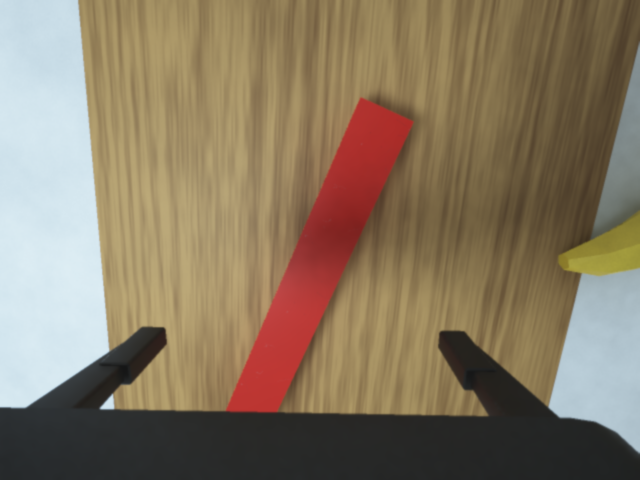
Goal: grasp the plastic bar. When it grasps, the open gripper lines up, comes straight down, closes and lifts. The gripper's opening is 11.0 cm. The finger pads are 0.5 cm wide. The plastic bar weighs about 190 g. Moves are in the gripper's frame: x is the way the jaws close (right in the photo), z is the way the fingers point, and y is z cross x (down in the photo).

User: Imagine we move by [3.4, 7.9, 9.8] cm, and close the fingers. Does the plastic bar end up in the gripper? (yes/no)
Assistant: no

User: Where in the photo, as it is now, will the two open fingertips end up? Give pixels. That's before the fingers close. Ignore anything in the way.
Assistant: [284, 366] and [433, 369]
